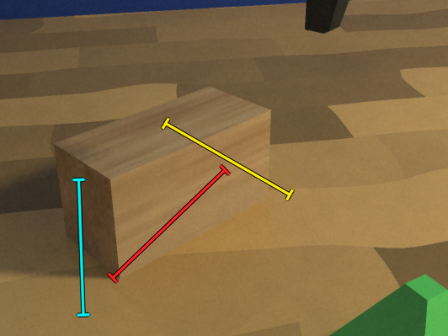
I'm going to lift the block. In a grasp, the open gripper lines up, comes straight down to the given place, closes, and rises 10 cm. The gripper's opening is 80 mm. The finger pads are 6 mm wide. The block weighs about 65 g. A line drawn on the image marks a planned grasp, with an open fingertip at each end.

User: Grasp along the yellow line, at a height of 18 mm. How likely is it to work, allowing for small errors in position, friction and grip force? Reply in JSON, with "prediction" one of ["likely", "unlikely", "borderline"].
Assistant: {"prediction": "likely"}
